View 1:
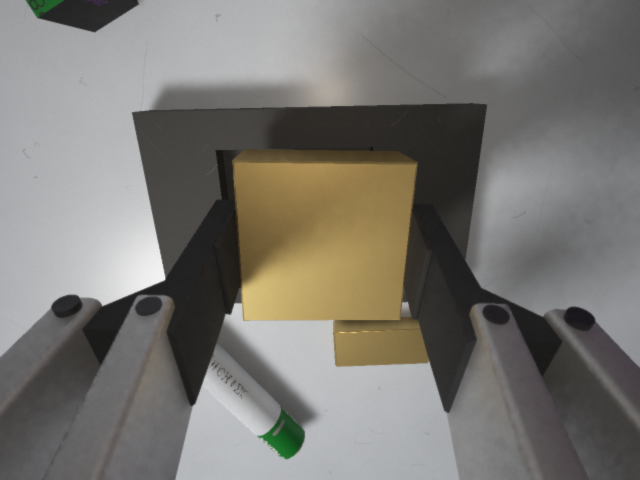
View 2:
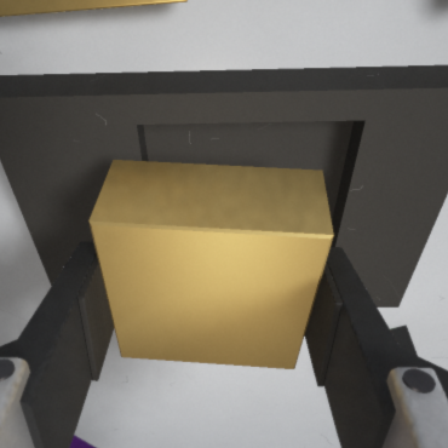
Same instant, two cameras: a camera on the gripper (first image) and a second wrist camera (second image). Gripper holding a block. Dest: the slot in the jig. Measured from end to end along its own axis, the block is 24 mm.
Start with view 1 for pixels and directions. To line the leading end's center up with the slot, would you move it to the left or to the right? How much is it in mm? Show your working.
Leading end at [320, 222], slot at [297, 223]
Gap along the axis ≈ 7.9 mm
Pushed straight in, it lands at [321, 214]
Its miss has a component of 22.3 px to the right
Scale that way ≈ 2.71 px/mm
Offset = 22.3 / 2.71 = 8.2 mm
Answer: 8.2 mm left
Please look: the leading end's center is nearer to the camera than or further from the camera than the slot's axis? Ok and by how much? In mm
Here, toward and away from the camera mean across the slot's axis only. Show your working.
View 1: leading end at [320, 222], slot at [297, 223]
View 2: leading end at [214, 242], slot at [245, 214]
Let g be the gap along the axis, d the offset away from view 1's camera, and s the offset to the right in view 1
s ≈ 8.2 mm
In view 1 it looks -2.2 mm out along the axis: 0.34 g + 0.94 d - 0.08 s = -2.2
In view 2 it looks 6.6 mm out along the axis: 0.61 g - 0.77 d - 0.2 s = 6.6
Solving: g = 7.9 mm, d = -4.5 mm
Answer: 4.5 mm nearer
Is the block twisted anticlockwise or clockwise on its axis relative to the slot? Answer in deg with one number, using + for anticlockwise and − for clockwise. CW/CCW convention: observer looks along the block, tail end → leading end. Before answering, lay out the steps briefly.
Across its leading end, its midline runs from [251, 221] to [389, 222]
Matched to the slot, that would run from [251, 224] to [389, 219]
So it's rolled about 2° clockwise
Answer: -2
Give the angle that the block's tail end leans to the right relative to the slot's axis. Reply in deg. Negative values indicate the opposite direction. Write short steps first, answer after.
Leading end at [320, 222]
20 mm back along its center line: [323, 243]
If it were straight, that would be at [319, 244]
The difference has a component of 3.7 px to the right
At about 3.37 px/mm, that's 3.7 / 3.37 = 1.1 mm
Its tail end leans asin(1.1 / 20) = 3° that way, so its leading end points to the left
Answer: +3
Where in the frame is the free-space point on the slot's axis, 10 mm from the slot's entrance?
[295, 232]
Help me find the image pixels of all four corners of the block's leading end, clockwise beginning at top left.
[247, 150], [395, 152], [383, 283], [254, 283]
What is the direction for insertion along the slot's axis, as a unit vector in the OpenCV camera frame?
[0.02, -0.37, 0.93]
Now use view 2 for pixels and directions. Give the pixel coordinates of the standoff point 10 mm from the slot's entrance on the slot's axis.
[247, 237]
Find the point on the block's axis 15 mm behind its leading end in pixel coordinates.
[210, 281]
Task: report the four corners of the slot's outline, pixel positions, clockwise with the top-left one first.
[136, 124], [365, 120], [326, 281], [160, 282]
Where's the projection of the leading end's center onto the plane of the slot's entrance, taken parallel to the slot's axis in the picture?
[214, 224]
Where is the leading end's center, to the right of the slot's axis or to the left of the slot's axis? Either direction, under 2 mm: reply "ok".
Left
